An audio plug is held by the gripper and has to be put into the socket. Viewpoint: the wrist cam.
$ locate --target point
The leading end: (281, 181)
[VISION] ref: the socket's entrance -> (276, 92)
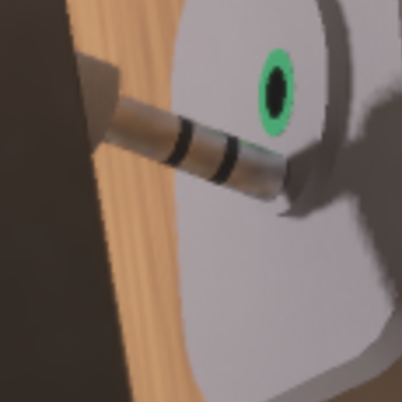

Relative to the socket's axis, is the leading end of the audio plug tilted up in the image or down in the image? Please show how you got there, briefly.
Leading end at (281, 181)
10 mm back along its center line: (151, 132)
If it were straight, that would be at (144, 172)
The difference has a component of 40.7 px up in the image
At about 14.82 px/mm, that's 40.7 / 14.82 = 2.7 mm
Its rear end leans asin(2.7 / 10) = 16° that way, so its leading end points down in the image
Final answer: Down

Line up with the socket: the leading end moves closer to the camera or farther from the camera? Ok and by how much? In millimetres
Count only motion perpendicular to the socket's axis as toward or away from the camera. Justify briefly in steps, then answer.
Leading end at (281, 181), socket at (276, 92)
Gap along the axis ≈ 0.5 mm
Pushed straight in, it lands at (287, 181)
Its miss has a component of 16.6 px closer to the camera
Scale that way ≈ 5.71 px/mm
Offset = 16.6 / 5.71 = 2.9 mm
Final answer: 2.9 mm farther
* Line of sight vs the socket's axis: 67°
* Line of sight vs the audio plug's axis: 68°
